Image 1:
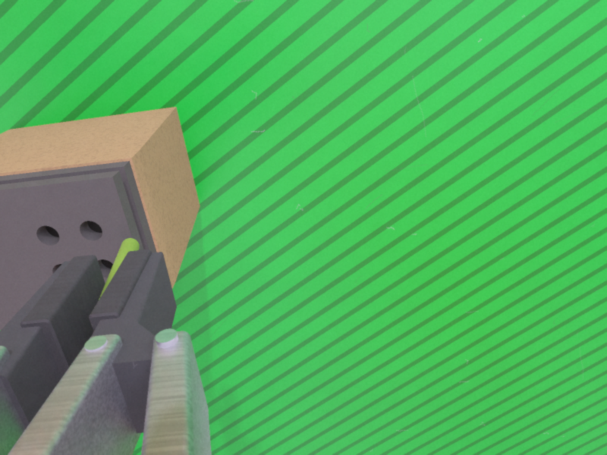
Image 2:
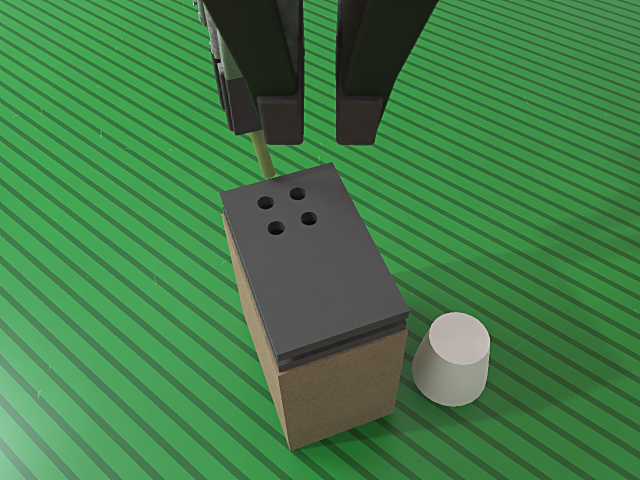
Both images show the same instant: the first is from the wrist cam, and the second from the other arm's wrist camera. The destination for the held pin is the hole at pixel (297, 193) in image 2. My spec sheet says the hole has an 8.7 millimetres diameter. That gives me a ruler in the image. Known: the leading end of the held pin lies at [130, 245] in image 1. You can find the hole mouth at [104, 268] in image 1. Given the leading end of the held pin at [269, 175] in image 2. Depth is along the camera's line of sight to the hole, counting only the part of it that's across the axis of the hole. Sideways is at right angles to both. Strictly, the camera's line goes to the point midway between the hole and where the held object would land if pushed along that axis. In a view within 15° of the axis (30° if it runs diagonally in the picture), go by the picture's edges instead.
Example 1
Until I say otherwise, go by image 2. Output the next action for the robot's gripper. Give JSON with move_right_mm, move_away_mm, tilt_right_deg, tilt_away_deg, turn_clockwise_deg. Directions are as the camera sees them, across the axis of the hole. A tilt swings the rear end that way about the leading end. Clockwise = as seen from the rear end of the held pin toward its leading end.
{"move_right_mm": 14.0, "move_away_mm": -11.5, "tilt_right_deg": 10, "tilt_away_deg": -12, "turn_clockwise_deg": 0}
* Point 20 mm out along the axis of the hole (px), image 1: [84, 297]
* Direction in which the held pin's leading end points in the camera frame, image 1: [-0.23, -0.30, 0.93]
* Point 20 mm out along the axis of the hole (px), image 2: [296, 167]
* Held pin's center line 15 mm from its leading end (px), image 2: [262, 152]
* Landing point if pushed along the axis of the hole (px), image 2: [269, 179]
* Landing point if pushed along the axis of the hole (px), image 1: [132, 242]
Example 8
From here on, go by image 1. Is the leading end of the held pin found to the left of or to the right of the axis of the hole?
Right
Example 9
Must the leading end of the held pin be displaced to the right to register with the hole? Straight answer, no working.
No
